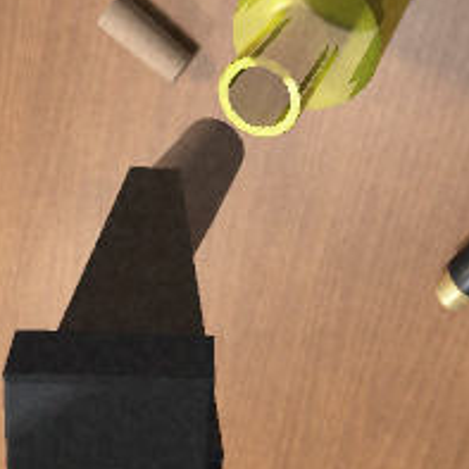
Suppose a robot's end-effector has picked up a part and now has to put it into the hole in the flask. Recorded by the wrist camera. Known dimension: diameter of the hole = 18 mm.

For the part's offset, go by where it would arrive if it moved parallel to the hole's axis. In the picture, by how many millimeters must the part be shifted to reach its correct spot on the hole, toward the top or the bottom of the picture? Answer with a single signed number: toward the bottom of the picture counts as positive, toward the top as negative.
+1 mm
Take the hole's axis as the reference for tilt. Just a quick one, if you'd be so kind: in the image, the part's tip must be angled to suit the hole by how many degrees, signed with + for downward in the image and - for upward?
+4.3°
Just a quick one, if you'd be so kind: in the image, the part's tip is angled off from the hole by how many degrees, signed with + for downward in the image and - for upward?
-4.3°
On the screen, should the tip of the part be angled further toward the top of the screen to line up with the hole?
No
